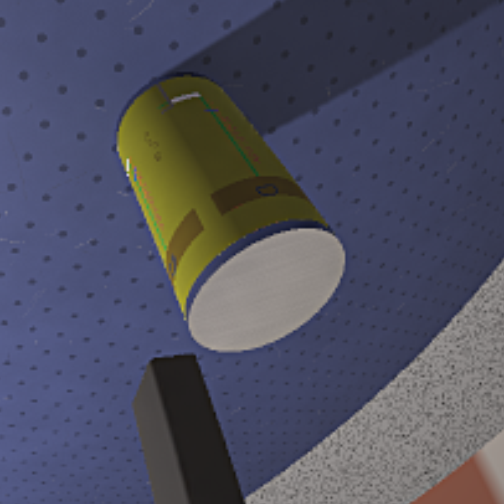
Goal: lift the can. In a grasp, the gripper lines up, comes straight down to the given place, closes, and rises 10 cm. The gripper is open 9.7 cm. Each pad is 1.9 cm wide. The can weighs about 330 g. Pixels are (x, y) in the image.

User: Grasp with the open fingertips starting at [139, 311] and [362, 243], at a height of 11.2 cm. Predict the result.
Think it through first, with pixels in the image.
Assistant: Way in: clear.
The fingers overlap it by 1.0 cm from their tips.
Width at the pads: 6.5 cm
Once gripped, the pads press on it head-on.
Weight: about 330 g
Center of mass: [216, 198], 0.1 cm horizontally from the middle of where it's gripped
The pads can hold that.
Answer: It's held firmly, and lifts cleanly.
